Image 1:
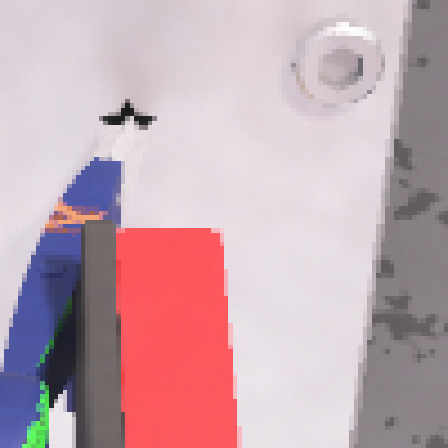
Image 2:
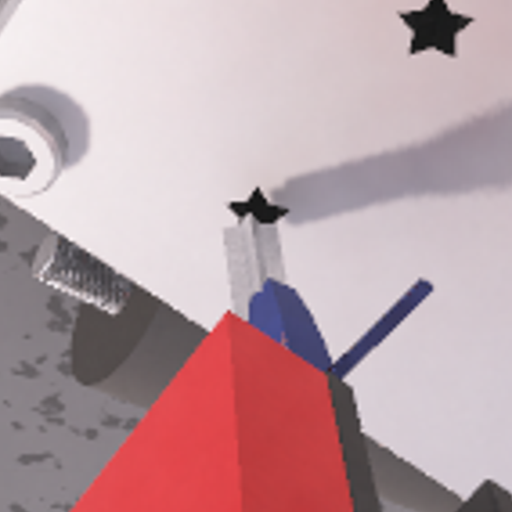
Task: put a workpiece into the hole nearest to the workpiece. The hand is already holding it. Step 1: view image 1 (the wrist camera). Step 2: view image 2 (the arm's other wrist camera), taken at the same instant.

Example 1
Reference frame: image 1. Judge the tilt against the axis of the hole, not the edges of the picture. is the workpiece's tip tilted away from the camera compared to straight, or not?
no
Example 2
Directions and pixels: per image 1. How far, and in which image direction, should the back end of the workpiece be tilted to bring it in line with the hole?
17° to the right
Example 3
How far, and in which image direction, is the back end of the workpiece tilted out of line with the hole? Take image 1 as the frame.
17° to the left
